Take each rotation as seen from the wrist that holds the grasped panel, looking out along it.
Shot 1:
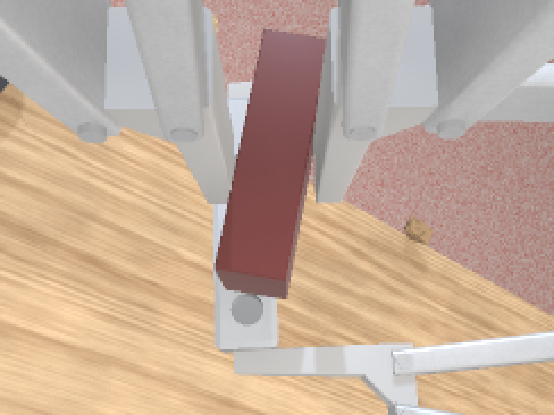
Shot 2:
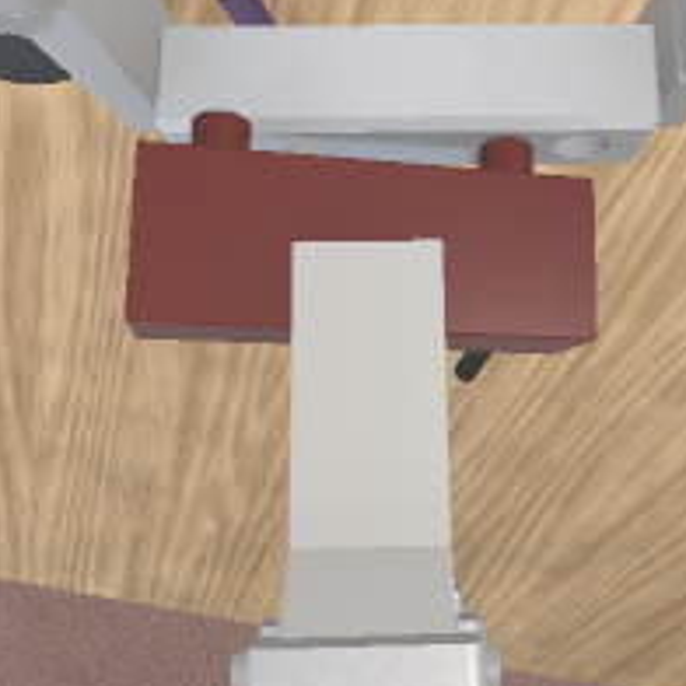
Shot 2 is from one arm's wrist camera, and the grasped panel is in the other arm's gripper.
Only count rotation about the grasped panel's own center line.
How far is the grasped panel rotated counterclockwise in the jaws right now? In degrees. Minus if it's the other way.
-11
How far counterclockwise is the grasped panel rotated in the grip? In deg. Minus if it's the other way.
-11
